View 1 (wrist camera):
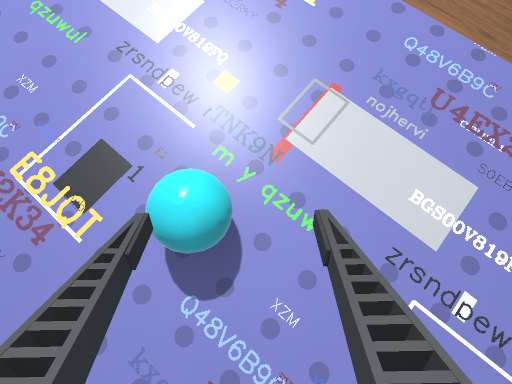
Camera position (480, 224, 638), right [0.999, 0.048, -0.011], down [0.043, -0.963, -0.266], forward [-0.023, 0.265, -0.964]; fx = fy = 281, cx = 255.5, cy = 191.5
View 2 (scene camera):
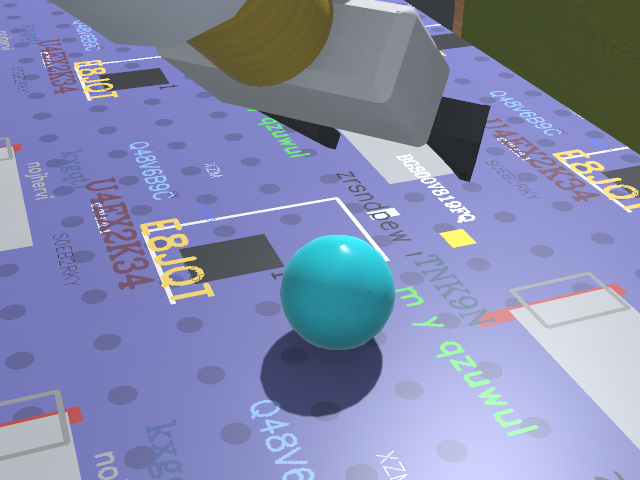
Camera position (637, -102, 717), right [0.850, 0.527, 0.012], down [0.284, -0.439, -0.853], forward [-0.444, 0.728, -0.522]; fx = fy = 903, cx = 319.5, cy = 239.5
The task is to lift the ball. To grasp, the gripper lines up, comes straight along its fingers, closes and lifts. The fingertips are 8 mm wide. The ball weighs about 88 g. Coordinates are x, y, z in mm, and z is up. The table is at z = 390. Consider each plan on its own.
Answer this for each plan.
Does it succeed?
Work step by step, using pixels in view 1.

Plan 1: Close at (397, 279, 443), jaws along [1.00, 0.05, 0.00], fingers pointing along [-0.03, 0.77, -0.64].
Open fingertips: (106, 185) and (192, 185)
Their height above the table: 53 mm
Way in: a finger hits the ball at (186, 208).
Answer: No.

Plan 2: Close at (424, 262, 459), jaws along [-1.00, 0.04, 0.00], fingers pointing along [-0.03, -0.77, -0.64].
Open fingertips: (129, 201) and (224, 208)
Their height above the table: 69 mm
Way in: clear.
Between the pads: nothing. They close 1 mm to the side of it.
Answer: No.
